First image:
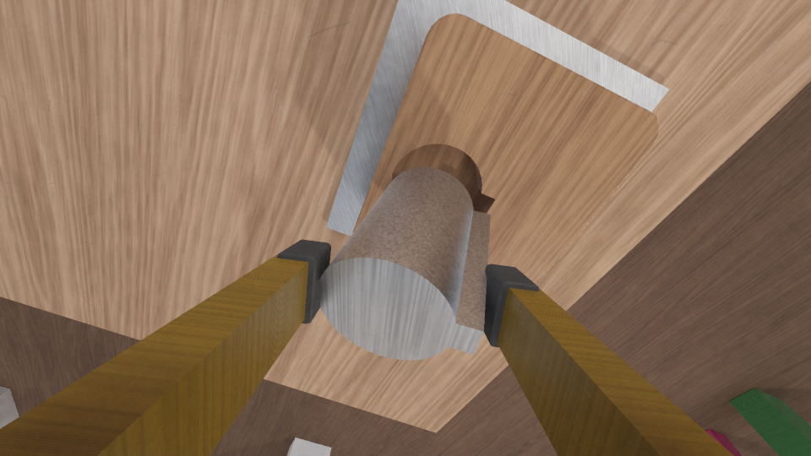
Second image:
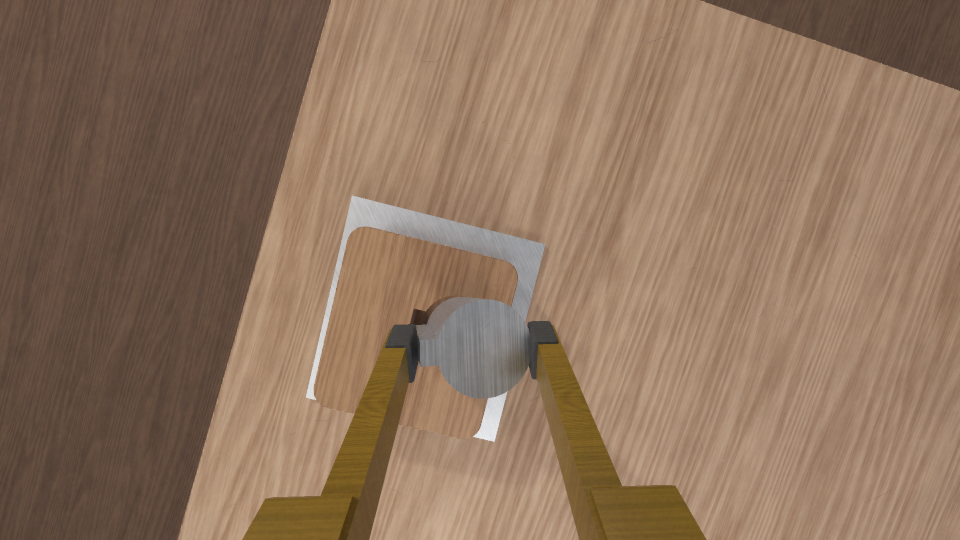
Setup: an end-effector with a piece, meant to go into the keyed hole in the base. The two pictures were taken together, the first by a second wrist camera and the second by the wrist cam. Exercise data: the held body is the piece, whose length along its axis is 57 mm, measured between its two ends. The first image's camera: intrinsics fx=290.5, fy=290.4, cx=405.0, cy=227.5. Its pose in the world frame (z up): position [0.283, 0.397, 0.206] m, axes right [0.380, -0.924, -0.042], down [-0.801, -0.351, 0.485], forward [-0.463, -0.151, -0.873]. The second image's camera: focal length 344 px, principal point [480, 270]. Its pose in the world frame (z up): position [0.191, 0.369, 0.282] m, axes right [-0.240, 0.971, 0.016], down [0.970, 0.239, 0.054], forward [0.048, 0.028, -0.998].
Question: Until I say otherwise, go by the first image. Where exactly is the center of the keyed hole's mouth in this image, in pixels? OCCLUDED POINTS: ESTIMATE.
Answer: [435, 190]
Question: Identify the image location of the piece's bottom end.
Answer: [427, 210]
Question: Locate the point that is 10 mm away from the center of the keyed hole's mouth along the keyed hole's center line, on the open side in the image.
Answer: [436, 199]
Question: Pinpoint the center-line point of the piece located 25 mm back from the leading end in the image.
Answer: [412, 244]
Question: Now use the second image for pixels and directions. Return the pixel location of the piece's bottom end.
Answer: [460, 331]
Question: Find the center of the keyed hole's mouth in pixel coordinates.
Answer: [455, 331]
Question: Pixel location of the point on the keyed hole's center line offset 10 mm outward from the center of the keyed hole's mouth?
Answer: [454, 335]
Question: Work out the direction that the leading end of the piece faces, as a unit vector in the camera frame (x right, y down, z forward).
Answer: [-0.22, 0.06, 0.97]
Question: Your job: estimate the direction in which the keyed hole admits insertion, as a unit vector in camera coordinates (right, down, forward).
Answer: [-0.02, -0.05, 1.00]
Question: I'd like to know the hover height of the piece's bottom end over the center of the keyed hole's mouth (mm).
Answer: 16
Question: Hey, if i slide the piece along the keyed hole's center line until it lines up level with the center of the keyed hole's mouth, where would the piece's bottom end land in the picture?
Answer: [462, 325]
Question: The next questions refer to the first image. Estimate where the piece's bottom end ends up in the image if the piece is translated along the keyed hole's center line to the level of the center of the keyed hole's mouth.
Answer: [426, 195]
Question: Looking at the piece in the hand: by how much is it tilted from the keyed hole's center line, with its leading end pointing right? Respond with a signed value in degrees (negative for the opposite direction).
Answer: 13
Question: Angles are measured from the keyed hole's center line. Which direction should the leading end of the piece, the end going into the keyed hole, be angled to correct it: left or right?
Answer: left
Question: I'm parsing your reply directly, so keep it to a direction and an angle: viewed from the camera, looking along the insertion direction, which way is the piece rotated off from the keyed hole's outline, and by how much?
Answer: counterclockwise 15°
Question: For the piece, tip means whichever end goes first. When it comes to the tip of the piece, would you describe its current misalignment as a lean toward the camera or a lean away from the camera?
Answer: Toward
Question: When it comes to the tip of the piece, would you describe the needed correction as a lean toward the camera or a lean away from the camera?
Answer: Away
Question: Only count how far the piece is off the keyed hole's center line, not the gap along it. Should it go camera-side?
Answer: Yes.
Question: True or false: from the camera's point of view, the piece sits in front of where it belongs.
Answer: False
